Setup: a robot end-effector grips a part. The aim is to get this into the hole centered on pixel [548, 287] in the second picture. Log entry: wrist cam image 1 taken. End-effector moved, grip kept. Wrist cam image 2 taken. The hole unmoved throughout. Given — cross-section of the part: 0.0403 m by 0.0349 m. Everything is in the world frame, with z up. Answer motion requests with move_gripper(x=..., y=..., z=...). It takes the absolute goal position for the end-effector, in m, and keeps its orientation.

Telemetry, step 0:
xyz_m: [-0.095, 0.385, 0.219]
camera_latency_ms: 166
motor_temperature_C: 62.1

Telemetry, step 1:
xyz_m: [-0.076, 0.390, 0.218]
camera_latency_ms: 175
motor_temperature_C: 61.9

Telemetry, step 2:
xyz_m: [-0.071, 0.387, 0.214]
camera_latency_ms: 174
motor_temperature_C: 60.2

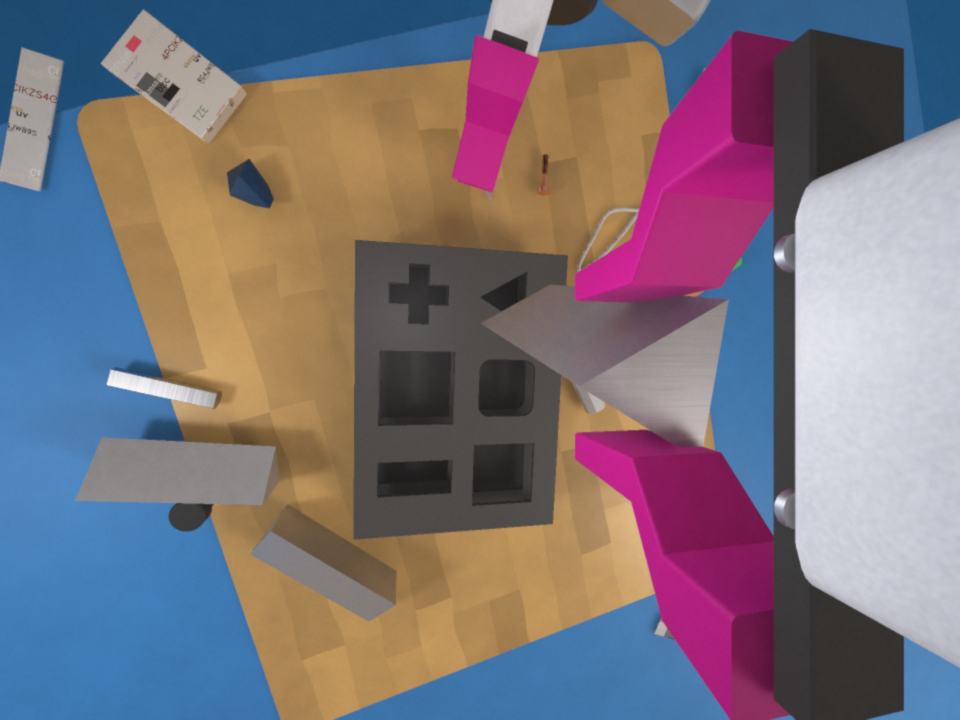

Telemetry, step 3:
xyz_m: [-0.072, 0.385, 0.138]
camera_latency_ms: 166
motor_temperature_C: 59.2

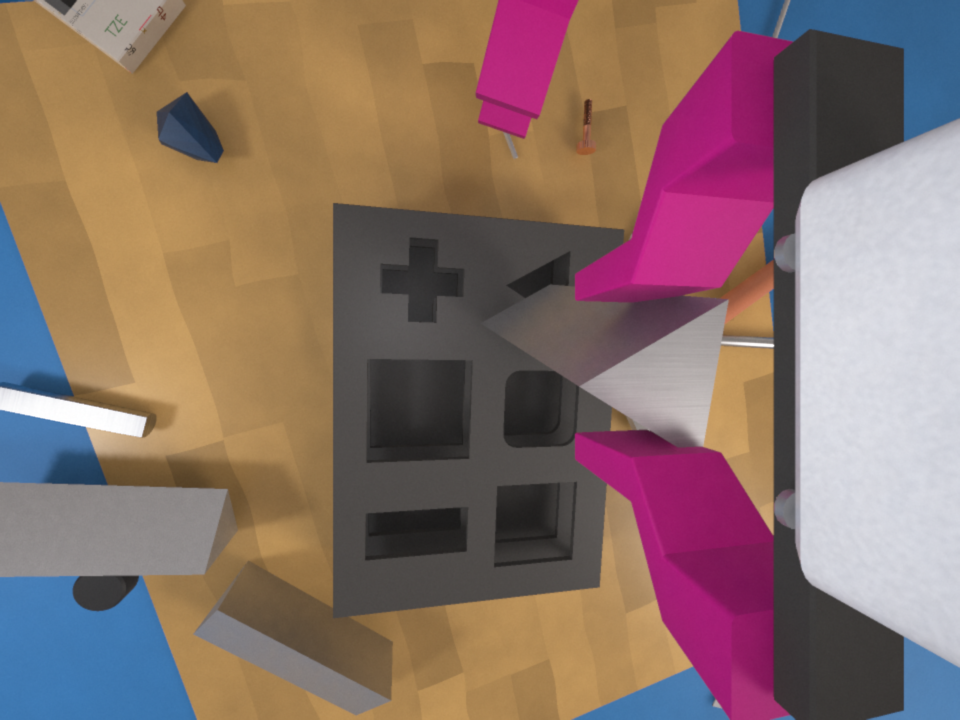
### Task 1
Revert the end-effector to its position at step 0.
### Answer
move_gripper(x=-0.095, y=0.385, z=0.219)
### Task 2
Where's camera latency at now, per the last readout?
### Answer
166 ms
